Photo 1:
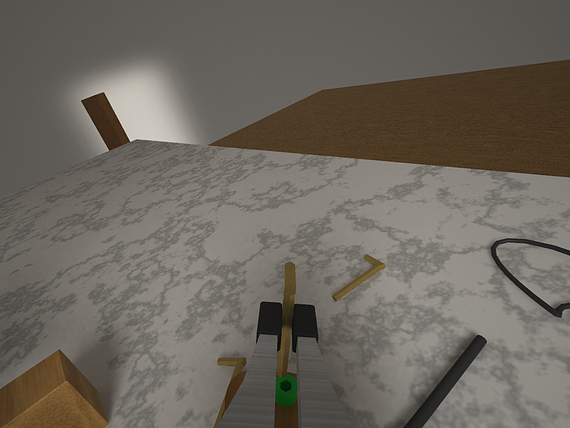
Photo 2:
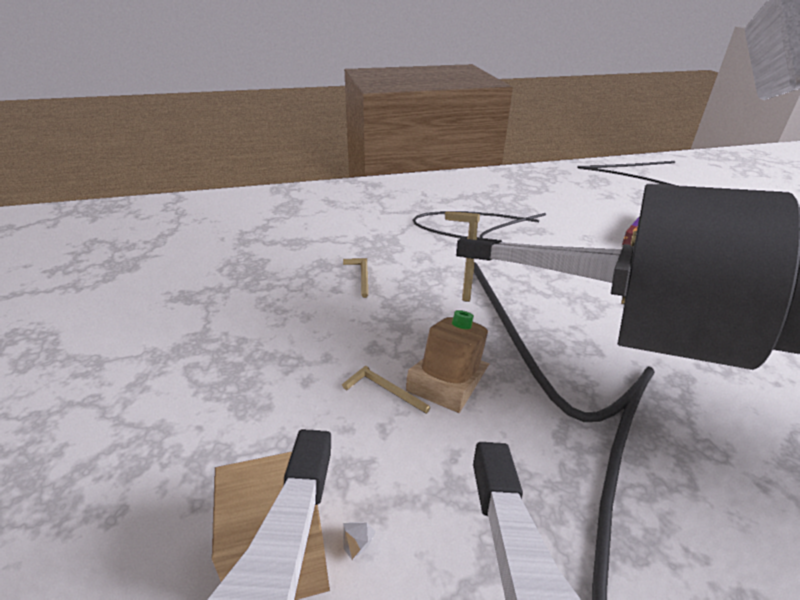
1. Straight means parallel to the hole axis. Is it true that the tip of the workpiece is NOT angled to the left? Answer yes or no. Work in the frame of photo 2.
yes
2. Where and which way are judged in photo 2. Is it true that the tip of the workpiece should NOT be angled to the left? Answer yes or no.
no
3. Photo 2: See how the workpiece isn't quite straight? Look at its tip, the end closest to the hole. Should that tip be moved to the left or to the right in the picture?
Left
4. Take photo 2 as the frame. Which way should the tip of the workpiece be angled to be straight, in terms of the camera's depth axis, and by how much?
Away from the camera, 4°
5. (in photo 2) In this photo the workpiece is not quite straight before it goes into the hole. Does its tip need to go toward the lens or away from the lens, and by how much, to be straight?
Away from the lens, 4°
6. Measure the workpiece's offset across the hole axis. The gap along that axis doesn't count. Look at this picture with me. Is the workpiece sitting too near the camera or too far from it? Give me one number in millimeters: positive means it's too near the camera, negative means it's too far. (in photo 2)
+2.4 mm
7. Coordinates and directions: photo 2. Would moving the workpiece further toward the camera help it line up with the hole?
No
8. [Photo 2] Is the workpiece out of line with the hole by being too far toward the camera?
Yes
